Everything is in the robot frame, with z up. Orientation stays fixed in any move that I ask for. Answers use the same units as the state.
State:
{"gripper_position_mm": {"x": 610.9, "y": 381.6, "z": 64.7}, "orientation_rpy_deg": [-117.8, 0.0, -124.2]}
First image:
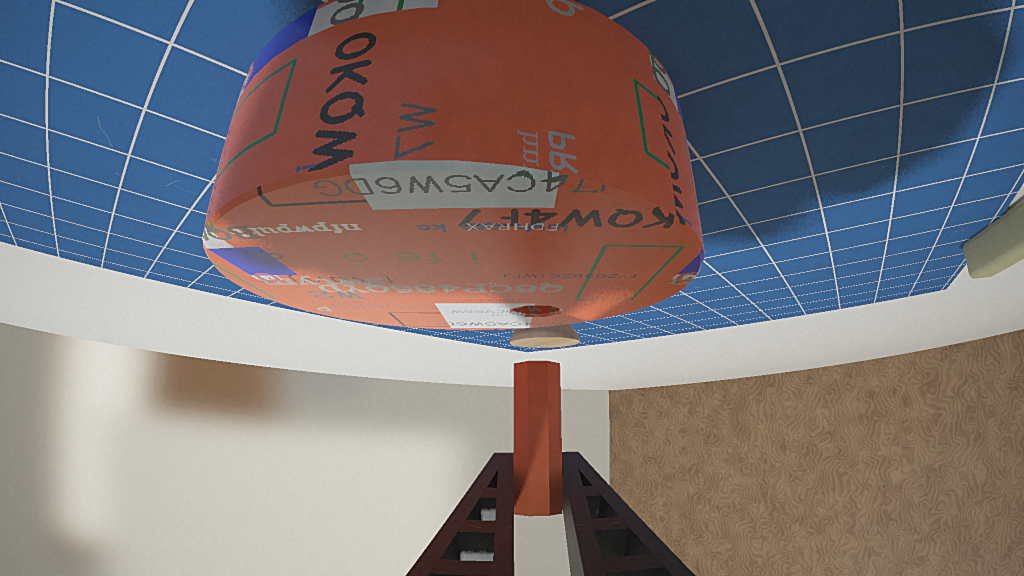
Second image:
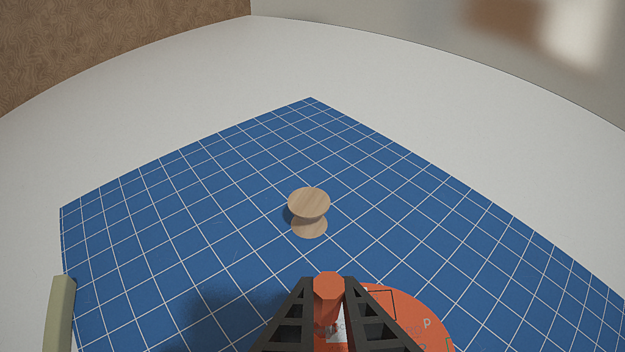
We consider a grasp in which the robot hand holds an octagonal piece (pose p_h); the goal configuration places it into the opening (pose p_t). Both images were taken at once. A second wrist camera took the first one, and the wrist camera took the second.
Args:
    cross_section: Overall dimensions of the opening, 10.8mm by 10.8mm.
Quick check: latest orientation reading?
[-117.8, 0.0, -124.2]
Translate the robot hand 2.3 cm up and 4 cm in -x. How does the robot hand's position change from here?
{"x": -40.0, "y": 0.0, "z": 23.0}
